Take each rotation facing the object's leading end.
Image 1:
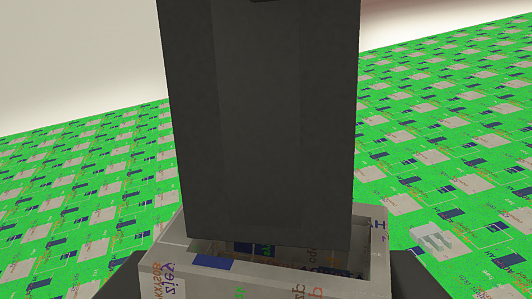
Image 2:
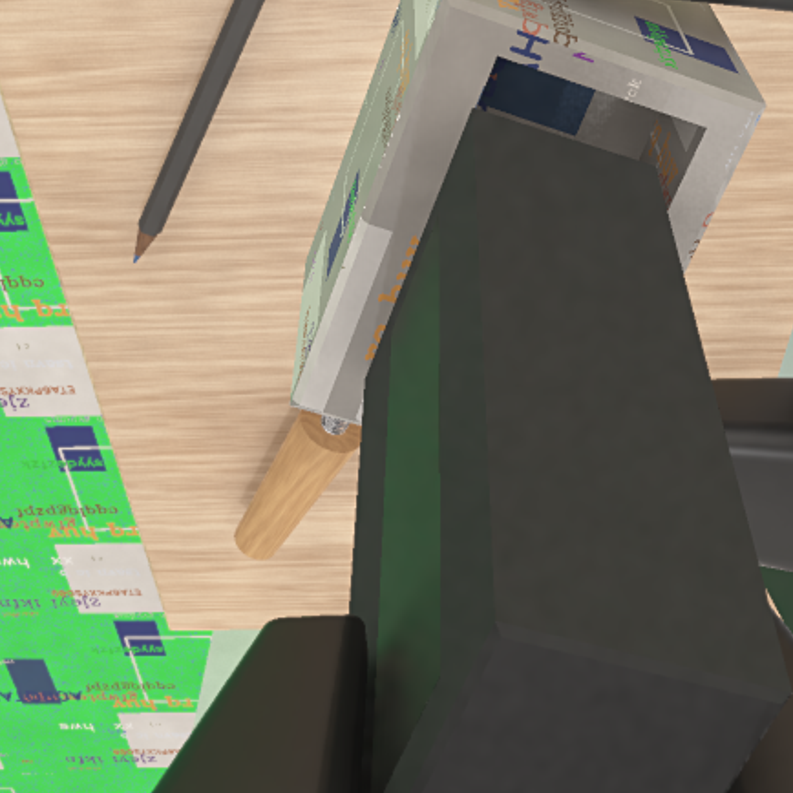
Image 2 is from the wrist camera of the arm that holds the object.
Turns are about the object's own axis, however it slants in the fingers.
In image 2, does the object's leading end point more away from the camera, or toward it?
away

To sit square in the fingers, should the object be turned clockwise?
yes
